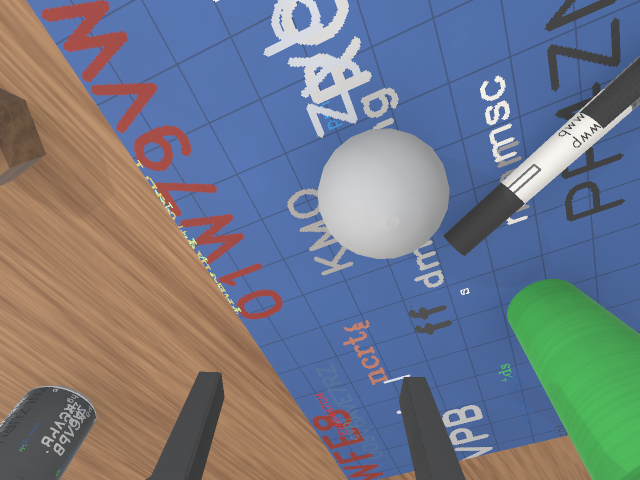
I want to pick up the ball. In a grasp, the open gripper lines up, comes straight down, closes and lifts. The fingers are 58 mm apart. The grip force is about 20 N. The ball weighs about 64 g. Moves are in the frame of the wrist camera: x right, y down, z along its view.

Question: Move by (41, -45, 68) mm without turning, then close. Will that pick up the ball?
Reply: No.
